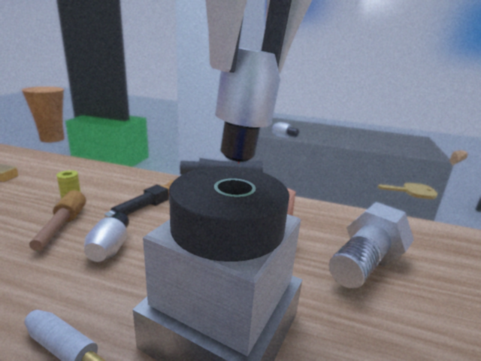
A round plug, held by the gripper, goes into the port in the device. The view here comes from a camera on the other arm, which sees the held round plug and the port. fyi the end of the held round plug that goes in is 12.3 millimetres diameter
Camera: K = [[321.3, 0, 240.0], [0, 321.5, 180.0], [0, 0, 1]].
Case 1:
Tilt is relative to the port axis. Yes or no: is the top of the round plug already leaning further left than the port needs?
no

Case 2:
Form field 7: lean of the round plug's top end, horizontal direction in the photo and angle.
Right, 5.8°

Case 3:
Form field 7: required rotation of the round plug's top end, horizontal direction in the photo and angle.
Left, 5.8°
